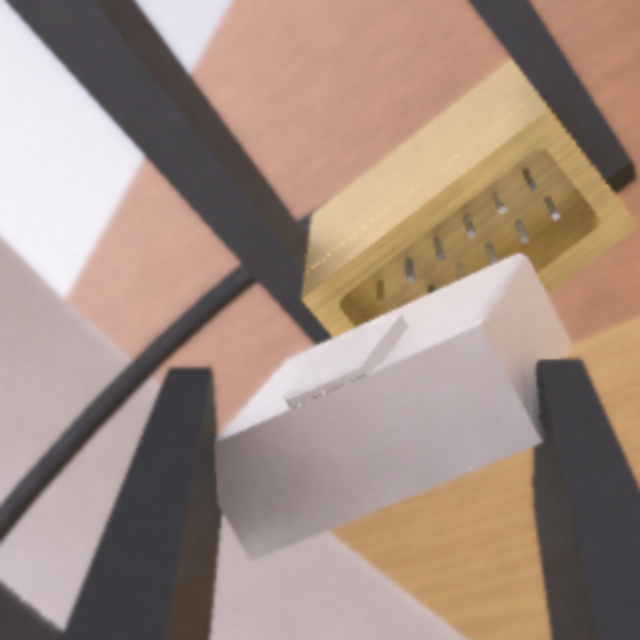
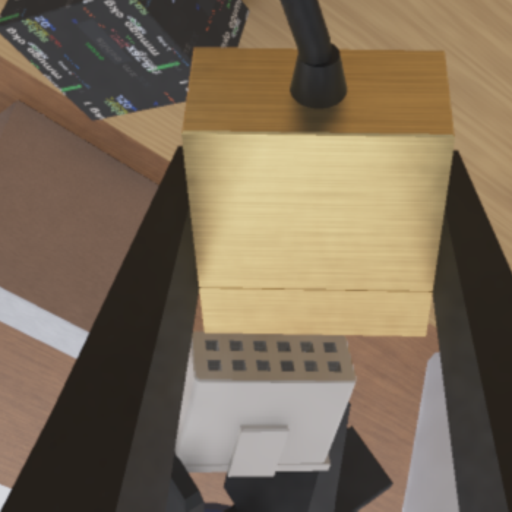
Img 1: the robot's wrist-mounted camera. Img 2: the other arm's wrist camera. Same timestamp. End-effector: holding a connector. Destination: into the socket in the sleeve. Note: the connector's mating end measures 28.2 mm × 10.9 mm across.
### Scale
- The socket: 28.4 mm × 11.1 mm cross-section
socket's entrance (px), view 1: [468, 263]
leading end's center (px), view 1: [424, 354]
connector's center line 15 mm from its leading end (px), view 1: [389, 406]
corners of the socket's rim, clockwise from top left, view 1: [335, 303], [542, 143], [603, 223], [397, 378]
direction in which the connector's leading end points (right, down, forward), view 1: [0.28, -0.32, 0.91]
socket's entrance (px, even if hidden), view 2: [315, 290]
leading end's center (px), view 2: [273, 356]
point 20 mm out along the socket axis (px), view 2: [314, 360]
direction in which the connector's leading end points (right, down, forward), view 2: [0.22, -0.77, -0.60]
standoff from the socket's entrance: 19 mm
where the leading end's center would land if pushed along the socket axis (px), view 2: [271, 288]
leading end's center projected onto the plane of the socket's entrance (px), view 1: [418, 303]
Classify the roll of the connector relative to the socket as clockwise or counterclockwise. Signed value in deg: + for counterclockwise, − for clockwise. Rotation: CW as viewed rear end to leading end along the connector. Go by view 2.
-10
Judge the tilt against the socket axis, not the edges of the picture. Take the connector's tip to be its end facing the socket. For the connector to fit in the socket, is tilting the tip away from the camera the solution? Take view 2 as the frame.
No
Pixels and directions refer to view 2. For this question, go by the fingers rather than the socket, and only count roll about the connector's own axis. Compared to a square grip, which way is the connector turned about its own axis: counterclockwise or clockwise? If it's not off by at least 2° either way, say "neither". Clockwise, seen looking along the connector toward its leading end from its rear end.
counterclockwise
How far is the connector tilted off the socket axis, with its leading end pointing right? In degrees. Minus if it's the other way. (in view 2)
+13
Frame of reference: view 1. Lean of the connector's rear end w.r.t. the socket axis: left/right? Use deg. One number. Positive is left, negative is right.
+14
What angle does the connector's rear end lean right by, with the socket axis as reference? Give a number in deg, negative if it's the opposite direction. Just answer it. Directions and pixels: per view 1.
-14
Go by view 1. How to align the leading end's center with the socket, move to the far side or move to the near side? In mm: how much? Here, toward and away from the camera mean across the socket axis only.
near side, 4 mm
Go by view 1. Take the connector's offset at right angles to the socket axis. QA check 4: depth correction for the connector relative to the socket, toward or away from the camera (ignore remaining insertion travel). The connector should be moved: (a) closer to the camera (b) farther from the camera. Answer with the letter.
a
